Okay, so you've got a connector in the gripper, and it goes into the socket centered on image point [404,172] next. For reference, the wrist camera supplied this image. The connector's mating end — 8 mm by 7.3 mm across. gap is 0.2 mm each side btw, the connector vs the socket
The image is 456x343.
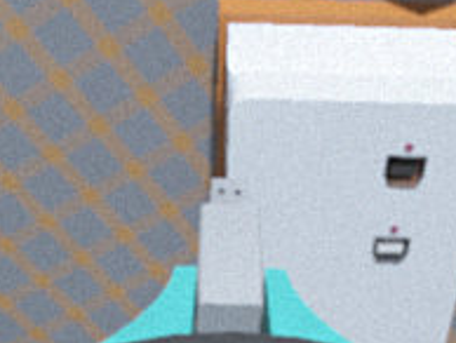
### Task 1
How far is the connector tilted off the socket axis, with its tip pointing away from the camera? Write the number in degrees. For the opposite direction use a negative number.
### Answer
-0.1

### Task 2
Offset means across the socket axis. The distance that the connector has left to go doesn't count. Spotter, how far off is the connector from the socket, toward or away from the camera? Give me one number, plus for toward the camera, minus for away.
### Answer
+8.2 mm

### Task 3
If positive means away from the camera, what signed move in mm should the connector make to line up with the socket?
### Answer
+8.2 mm

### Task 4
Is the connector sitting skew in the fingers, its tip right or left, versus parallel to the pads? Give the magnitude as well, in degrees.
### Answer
Left, 0.6°

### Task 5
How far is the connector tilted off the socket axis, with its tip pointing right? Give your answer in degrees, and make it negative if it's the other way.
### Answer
-0.6

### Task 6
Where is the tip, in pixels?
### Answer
[229, 192]

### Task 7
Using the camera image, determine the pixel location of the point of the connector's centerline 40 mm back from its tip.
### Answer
[230, 310]

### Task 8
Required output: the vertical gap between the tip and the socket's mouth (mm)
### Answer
9.1 mm

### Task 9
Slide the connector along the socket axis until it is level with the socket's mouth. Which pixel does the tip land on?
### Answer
[229, 171]

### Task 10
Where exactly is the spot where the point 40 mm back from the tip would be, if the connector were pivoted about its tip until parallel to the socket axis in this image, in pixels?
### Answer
[227, 310]

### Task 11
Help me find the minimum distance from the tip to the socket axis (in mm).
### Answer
40.4 mm
